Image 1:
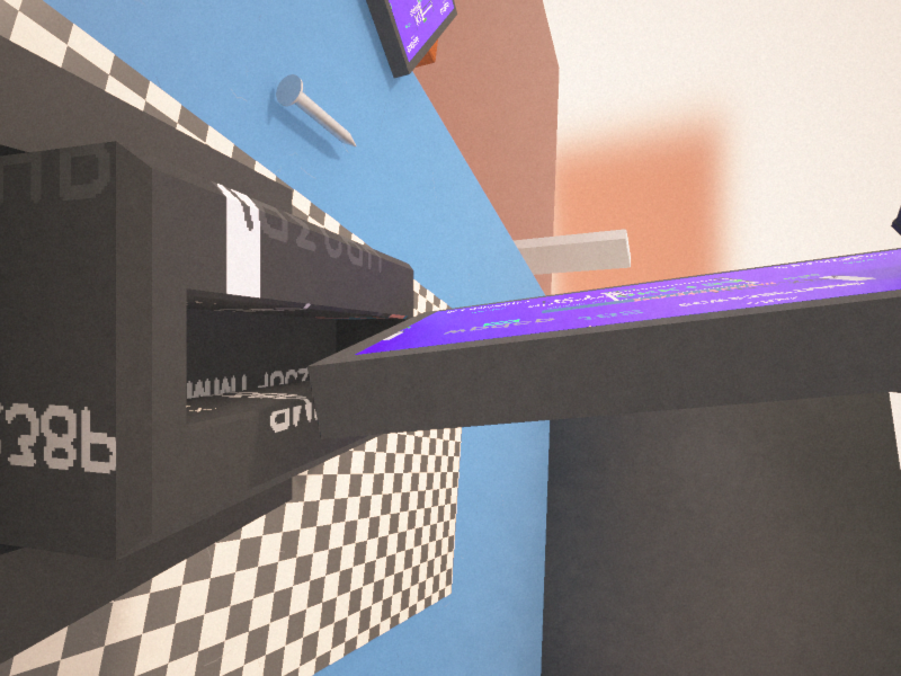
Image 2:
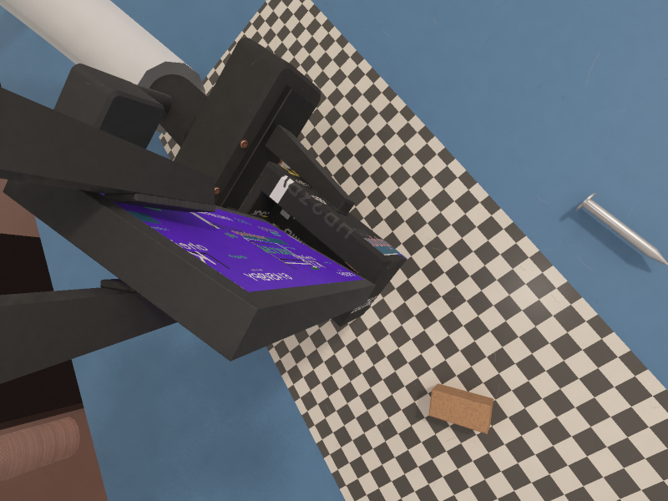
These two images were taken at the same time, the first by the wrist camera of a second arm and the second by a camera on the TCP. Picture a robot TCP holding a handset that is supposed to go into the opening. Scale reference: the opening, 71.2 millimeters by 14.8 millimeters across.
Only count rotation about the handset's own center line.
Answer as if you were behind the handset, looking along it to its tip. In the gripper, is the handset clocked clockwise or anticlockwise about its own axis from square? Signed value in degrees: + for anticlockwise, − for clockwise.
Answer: -25.9
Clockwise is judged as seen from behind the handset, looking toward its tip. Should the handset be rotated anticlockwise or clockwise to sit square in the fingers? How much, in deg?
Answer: Anticlockwise, 25.9°
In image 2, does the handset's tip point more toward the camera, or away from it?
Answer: Away
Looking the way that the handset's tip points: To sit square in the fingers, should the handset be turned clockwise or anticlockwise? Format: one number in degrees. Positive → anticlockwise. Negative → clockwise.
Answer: 25.9
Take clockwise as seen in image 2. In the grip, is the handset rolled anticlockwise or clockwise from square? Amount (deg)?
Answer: Clockwise, 25.9°
